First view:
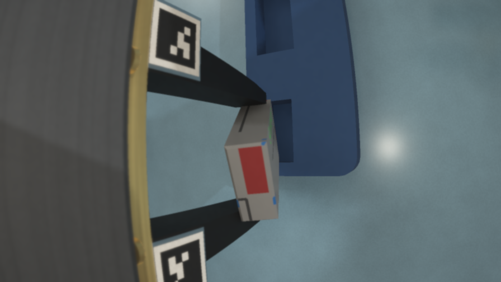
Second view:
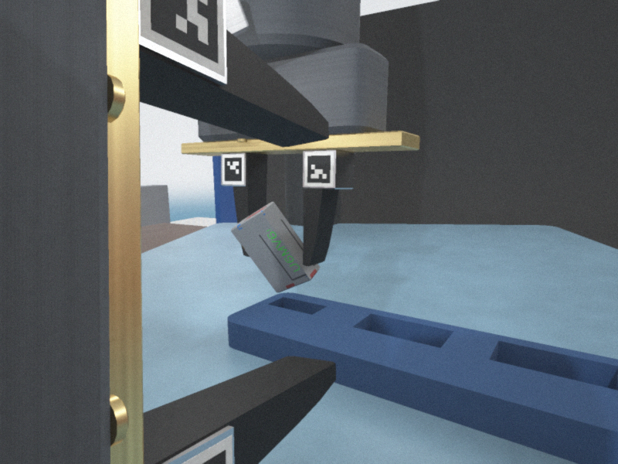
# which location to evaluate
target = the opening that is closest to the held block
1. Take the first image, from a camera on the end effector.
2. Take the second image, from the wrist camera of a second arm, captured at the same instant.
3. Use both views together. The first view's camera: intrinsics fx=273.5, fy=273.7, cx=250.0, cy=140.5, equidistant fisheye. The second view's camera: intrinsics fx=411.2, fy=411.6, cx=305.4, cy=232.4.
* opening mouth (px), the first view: (278,131)
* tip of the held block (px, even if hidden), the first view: (261,130)
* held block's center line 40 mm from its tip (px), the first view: (252,185)
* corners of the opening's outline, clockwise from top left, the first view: (263,102), (291,98), (293,162), (265,162)
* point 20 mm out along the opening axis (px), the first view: (257,128)
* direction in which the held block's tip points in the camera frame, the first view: [0.09, -0.41, 0.91]
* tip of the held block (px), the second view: (298,281)
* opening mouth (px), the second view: (296,305)
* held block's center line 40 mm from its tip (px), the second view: (251,216)
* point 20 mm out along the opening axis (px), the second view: (296,266)
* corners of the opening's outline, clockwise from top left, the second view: (267,304), (283,296), (327,306), (312,314)
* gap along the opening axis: 1.19 cm
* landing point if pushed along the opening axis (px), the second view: (299,303)
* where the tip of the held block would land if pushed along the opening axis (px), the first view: (273,131)
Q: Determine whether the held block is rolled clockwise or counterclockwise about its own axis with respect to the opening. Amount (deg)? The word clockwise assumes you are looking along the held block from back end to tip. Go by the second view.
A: 0.0°
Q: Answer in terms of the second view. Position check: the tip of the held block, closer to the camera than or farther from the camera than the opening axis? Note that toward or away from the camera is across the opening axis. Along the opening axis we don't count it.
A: farther
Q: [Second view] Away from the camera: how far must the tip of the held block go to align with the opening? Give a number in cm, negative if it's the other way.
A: -0.19
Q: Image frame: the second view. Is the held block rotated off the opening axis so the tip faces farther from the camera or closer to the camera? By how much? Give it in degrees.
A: farther, 1.2°
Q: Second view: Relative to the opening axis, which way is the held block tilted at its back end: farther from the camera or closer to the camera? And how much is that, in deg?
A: closer, 1.2°
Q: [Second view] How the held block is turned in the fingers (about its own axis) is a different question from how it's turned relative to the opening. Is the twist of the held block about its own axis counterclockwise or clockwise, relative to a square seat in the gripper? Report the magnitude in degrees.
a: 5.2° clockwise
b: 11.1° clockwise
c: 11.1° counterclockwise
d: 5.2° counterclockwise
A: d
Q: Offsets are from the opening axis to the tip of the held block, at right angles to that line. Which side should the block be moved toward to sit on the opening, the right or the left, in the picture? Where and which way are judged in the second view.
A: left
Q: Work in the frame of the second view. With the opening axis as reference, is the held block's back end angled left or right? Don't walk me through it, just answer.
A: left
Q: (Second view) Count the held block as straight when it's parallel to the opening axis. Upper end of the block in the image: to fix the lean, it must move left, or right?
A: right
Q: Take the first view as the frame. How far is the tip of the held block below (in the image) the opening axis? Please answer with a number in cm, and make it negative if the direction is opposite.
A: 0.05
